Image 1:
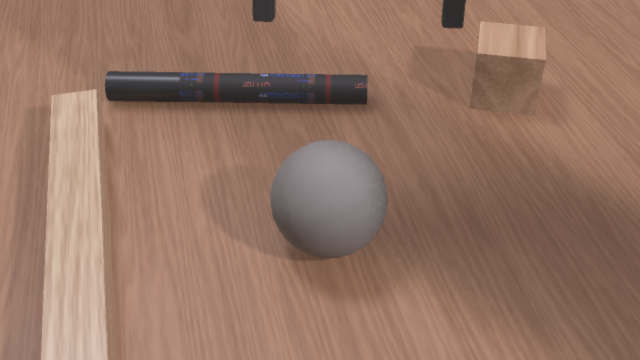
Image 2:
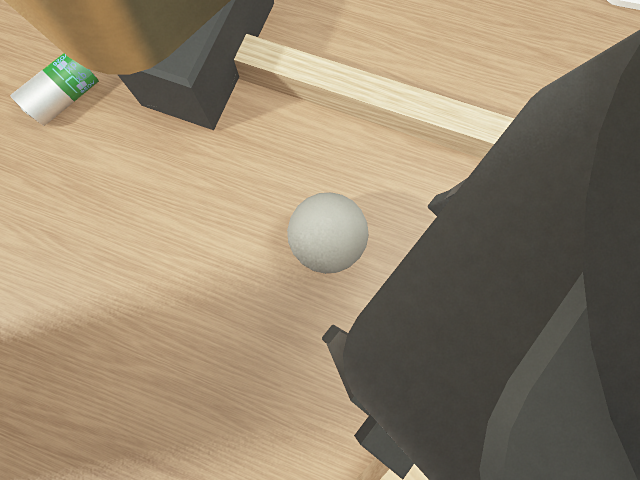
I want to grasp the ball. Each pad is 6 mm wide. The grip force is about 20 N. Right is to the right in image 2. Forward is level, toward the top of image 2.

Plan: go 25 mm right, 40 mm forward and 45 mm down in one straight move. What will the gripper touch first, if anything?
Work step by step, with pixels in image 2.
Path of the gripper's tip: (388, 270) to (418, 214)
Height above the table: 84 mm to 40 mm
Nothing is in the way.
Answer: Nothing
